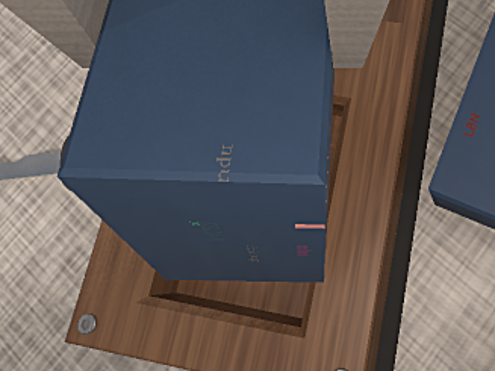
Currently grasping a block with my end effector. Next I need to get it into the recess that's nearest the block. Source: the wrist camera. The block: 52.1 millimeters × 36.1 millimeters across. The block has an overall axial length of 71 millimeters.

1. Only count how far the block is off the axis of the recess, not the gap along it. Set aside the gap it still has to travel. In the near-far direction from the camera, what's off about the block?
It's too near the camera.

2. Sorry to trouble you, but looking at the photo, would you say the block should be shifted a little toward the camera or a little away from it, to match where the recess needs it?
away

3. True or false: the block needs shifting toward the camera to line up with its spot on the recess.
False

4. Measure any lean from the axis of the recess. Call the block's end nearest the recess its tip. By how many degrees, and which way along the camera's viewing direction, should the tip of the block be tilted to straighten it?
6.4° toward the camera

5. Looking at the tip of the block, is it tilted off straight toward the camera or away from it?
Away

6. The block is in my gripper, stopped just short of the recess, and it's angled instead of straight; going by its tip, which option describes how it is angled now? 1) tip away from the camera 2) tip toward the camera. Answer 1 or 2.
1

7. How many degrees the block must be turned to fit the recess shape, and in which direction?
9.9° clockwise

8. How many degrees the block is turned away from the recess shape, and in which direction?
9.9° counterclockwise

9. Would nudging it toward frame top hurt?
Yes

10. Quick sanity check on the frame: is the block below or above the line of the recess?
Above

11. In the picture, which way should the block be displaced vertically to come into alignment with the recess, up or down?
Down

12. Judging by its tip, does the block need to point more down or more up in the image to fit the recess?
up

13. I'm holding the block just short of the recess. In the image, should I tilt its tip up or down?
Up
